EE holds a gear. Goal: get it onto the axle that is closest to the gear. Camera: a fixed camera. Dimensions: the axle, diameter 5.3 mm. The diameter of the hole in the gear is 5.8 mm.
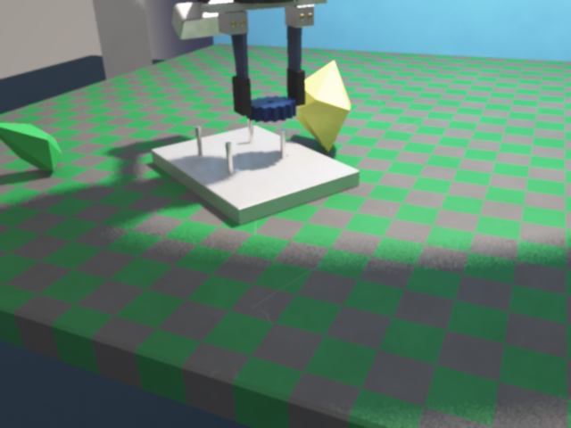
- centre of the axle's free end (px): [282, 129]
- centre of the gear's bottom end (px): [271, 115]
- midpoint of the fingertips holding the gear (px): [270, 108]
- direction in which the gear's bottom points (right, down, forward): [0.05, 0.90, 0.43]
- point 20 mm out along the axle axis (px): [282, 107]
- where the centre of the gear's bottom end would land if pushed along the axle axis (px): [272, 128]
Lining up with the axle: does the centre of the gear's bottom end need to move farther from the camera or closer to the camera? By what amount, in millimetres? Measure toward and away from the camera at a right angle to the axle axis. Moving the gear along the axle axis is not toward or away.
Hard to tell from this view: somewhere between 7 mm closer and 6 mm farther. I'd look again from closer, or from another side.
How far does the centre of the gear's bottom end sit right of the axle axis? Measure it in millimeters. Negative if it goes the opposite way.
-10
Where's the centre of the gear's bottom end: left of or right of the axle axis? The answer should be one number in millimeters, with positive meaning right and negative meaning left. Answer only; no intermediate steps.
-10
